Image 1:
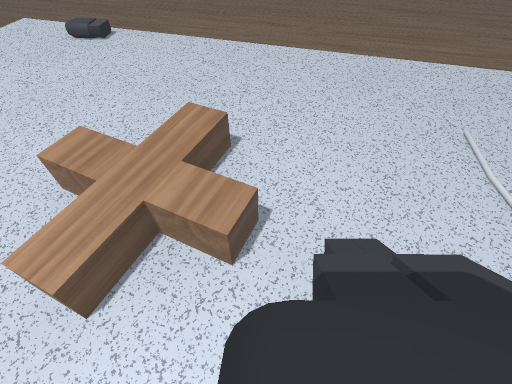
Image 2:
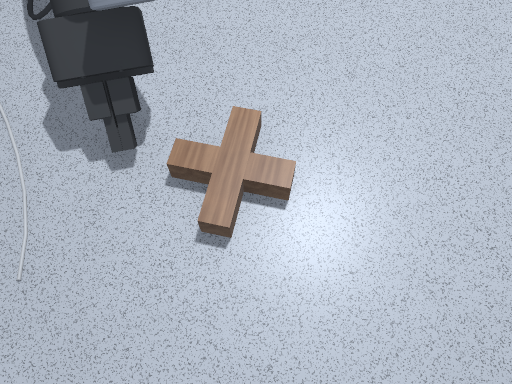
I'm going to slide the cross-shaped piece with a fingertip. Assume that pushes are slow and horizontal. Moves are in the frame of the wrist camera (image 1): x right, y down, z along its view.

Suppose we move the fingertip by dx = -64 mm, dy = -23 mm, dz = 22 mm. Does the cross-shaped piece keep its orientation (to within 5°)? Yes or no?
Yes

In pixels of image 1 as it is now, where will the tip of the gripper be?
[207, 206]

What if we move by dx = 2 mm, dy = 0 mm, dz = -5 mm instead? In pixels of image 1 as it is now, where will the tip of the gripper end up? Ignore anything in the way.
[357, 266]

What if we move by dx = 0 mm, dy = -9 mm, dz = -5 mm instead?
[353, 245]
